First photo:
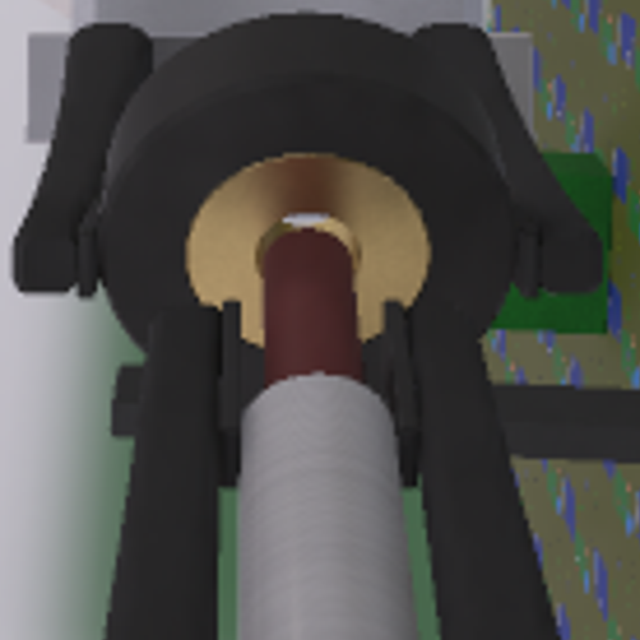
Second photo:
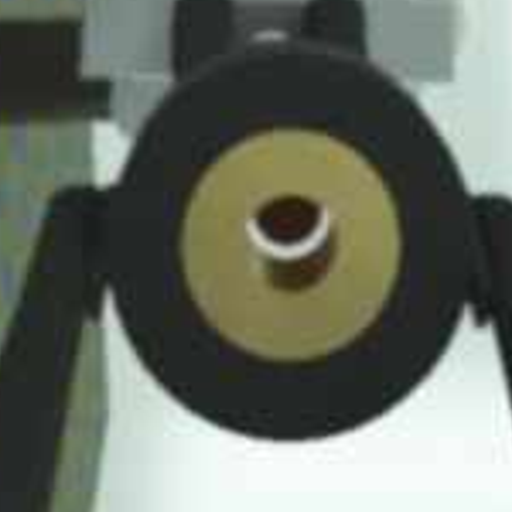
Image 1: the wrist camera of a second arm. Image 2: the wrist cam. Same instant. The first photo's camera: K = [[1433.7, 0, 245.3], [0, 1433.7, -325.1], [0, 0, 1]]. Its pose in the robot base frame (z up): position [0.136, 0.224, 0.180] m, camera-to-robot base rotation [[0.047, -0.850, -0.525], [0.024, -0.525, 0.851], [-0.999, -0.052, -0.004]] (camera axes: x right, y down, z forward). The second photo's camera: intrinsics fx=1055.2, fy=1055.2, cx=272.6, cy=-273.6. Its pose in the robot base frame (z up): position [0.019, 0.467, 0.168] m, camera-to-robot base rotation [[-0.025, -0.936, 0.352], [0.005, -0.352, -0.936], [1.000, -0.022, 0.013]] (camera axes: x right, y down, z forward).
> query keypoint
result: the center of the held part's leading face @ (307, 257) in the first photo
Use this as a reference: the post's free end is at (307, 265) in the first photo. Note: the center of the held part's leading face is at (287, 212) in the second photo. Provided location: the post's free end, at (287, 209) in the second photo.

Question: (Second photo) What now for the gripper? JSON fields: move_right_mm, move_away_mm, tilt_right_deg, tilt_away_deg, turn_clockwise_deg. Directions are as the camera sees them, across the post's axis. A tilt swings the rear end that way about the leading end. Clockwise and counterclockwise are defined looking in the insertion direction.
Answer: {"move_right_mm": 0.1, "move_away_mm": 0.0, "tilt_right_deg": 0, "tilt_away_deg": 0, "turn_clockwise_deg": 0}
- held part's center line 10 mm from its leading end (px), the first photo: (304, 192)
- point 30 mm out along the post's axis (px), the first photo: (297, 89)
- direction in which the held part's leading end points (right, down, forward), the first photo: [0.00, 0.32, -0.95]
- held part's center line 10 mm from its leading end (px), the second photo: (290, 239)
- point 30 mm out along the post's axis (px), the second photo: (298, 303)
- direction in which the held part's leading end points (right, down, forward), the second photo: [-0.02, 0.14, 0.99]
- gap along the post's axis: 1 mm
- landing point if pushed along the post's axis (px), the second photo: (287, 209)
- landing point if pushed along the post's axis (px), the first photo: (308, 265)
